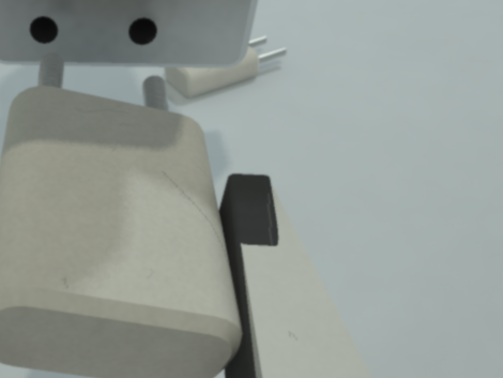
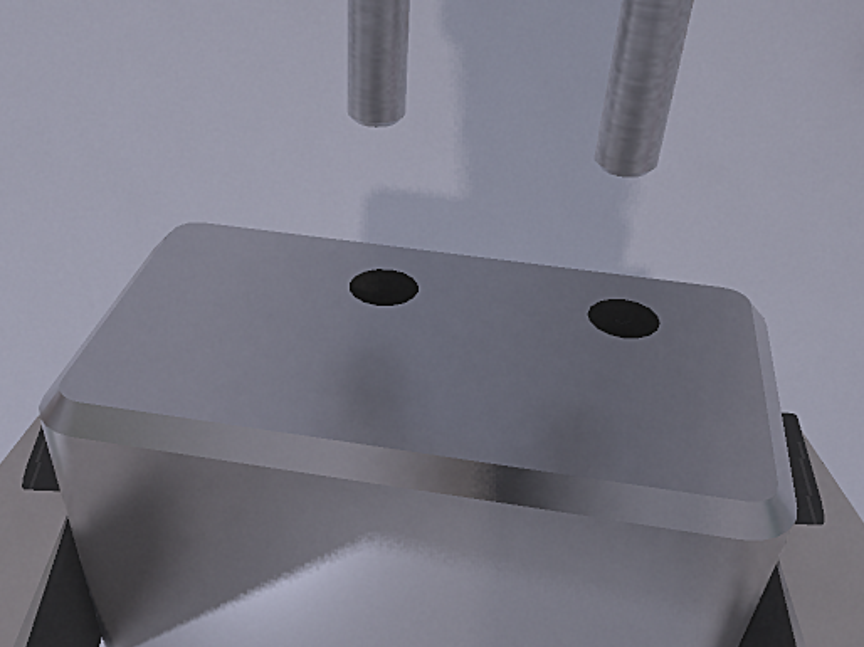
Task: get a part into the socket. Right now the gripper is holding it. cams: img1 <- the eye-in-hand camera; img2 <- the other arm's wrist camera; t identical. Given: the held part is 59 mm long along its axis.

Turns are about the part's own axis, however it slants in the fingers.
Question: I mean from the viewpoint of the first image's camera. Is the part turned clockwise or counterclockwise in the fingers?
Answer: clockwise
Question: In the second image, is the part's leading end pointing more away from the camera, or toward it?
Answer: away
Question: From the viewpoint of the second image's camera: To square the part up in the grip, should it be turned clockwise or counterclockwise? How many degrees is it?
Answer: counterclockwise, 13.0°
